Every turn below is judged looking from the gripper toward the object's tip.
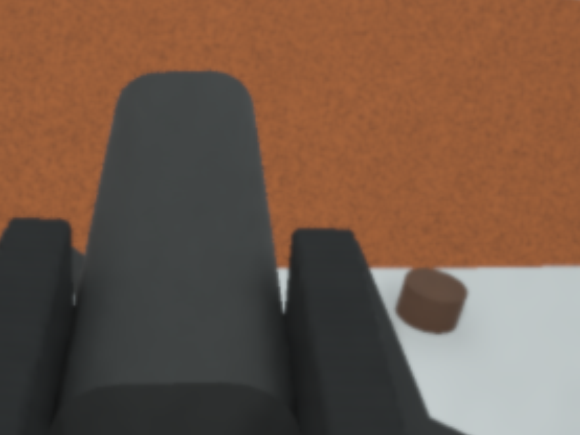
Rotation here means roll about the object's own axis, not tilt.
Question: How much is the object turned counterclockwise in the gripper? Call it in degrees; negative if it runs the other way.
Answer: 4
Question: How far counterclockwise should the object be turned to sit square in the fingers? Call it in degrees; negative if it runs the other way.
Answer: -4
